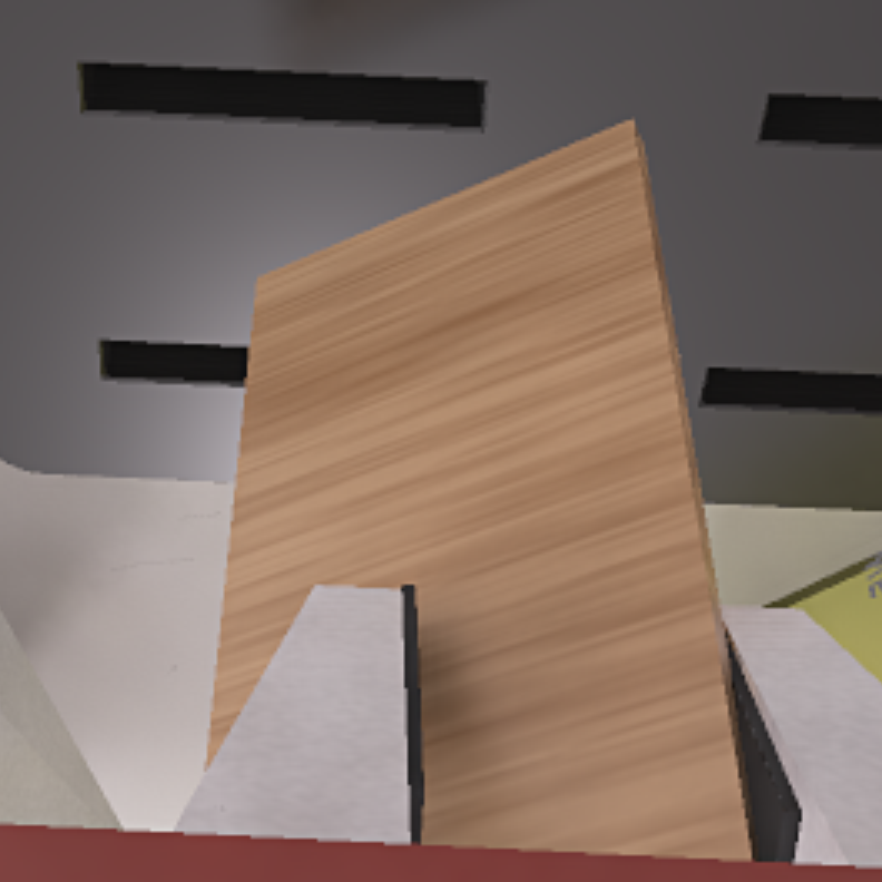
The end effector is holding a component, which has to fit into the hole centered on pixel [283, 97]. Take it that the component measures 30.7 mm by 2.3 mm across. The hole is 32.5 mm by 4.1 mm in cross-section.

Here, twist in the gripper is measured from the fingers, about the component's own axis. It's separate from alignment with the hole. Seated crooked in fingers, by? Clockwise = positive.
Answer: -29°

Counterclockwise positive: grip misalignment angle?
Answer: +29°

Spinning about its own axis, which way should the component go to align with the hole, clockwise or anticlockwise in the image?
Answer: It should go clockwise.

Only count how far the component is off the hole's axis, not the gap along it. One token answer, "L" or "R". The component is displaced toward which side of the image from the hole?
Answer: R

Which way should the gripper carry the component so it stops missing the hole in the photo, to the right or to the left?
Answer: It should carry it to the left.
